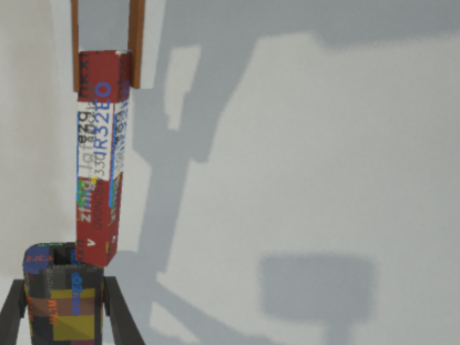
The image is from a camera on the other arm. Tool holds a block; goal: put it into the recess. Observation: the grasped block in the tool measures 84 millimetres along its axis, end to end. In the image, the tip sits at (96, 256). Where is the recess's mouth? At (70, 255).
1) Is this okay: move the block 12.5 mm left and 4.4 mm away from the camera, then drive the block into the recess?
Not yet. Turn the block 26° counterclockwise, as seen from its back end. Then make that move, and push it straight in.
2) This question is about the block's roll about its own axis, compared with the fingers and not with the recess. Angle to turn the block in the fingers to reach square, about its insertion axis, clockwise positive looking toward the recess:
-26°
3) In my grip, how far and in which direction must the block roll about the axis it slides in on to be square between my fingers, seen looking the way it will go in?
26° counterclockwise
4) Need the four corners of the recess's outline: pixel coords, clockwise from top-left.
(53, 247), (85, 246), (87, 264), (52, 265)
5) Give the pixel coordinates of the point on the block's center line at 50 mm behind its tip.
(101, 149)
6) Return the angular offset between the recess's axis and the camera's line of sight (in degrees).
59°
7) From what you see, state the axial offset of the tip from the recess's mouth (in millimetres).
1.8 mm
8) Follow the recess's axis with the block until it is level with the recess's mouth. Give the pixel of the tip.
(96, 260)
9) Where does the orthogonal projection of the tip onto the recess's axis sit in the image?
(69, 252)
